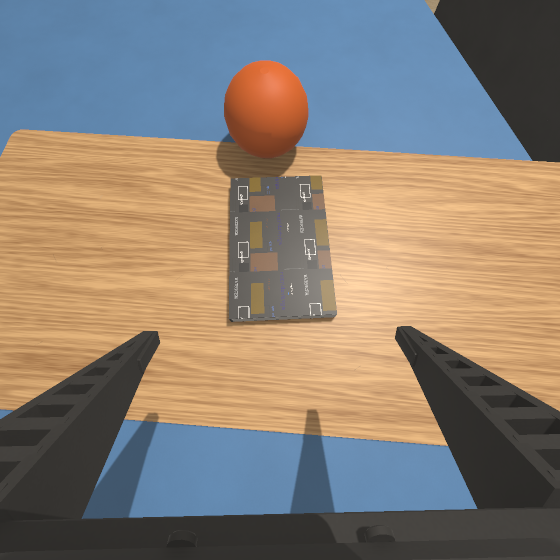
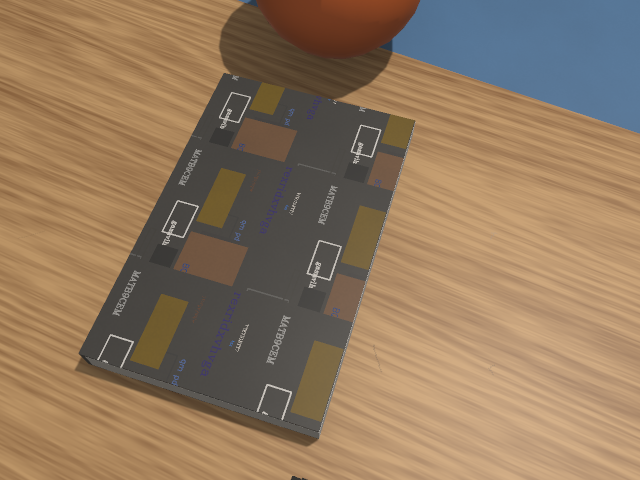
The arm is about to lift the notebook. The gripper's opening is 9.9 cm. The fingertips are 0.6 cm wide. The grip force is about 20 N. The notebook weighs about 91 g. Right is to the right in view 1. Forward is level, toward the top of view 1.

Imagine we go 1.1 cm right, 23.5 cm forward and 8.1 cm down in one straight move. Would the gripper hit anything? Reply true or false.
true
